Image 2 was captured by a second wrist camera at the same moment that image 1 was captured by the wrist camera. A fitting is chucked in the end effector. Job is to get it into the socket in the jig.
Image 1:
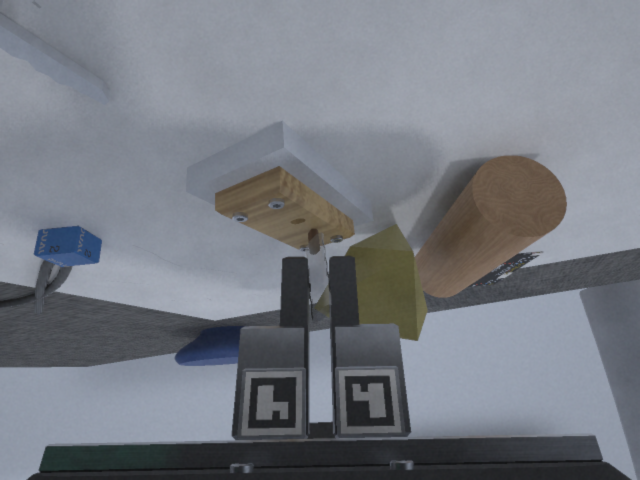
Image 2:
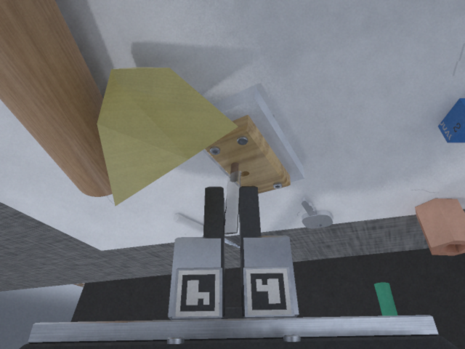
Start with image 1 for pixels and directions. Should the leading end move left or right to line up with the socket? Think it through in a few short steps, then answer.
Leading end at (312,232), socket at (298,221)
Gap along the axis ≈ 0.8 mm
Pushed straight in, it lands at (312,230)
Its miss has a component of 13.8 px right
Scale that way ≈ 2.83 px/mm
Offset = 13.8 / 2.83 = 4.9 mm
Final answer: left
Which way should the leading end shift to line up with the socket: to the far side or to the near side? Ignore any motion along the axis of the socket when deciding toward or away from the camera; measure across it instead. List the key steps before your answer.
Image 1: leading end at (312,232), socket at (298,221)
Image 2: leading end at (234,164), socket at (244,173)
Let g be the gap along the axis, d the offset away from image 1's camera, and s the offset to the right in image 1
s ≈ 4.9 mm
In image 1 it looks 4.4 mm out along the axis: 0.91 g + 0.41 d - 0.01 s = 4.4
In image 2 it looks -4.6 mm out along the axis: 0.8 g - 0.6 d - 0.01 s = -4.6
Solving: g = 0.9 mm, d = 8.8 mm
Final answer: near side
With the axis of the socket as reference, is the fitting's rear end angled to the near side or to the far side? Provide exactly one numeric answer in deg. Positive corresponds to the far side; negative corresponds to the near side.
-18
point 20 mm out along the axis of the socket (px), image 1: (302,277)
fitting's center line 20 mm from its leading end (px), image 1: (318,278)
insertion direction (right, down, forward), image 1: [-0.09, -0.93, 0.36]
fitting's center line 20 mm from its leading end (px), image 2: (232,204)
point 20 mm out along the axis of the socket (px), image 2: (243,208)
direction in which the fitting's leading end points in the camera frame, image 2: [0.06, -0.95, 0.32]
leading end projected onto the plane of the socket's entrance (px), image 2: (235,162)
